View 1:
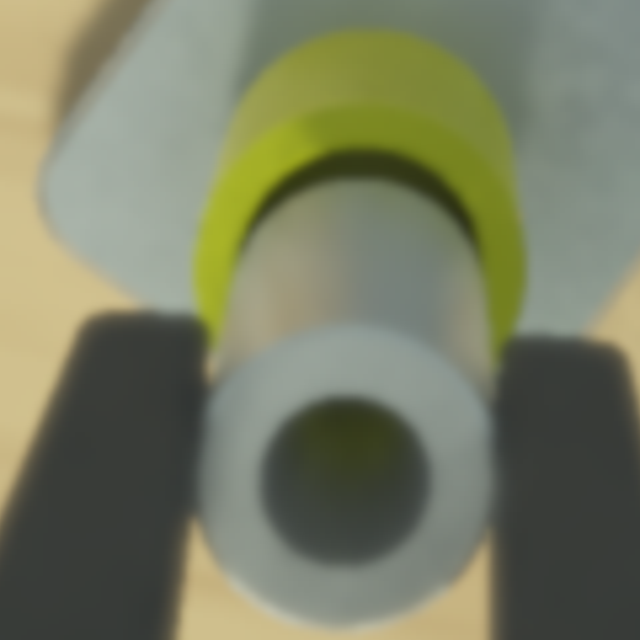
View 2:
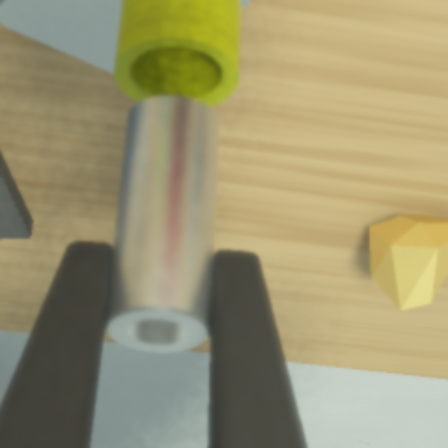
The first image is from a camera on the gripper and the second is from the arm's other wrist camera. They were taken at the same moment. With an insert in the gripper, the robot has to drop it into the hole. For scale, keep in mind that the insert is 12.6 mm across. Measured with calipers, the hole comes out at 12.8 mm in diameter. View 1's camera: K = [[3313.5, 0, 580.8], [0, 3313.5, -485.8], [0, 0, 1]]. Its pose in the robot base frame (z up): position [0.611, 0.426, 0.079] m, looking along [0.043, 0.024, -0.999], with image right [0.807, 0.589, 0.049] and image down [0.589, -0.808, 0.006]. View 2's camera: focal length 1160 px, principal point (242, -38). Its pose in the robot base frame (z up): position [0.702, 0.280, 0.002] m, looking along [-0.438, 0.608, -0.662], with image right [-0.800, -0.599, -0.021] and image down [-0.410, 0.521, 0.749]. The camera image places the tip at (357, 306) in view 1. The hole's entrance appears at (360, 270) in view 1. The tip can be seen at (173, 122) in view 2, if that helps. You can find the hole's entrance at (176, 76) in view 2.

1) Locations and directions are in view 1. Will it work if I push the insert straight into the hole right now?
Yes. It's lined up and straight, so push it straight in.
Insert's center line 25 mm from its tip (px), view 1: (347, 450)
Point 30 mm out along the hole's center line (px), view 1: (348, 434)
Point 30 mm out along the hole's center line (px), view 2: (161, 276)
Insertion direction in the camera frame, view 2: [0.02, -0.75, 0.66]
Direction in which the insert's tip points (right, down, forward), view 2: [0.02, -0.75, 0.66]
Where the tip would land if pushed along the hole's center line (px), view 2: (176, 76)
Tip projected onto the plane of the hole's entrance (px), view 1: (360, 270)

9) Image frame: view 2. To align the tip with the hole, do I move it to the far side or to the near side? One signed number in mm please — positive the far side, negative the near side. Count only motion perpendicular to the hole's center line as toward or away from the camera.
0
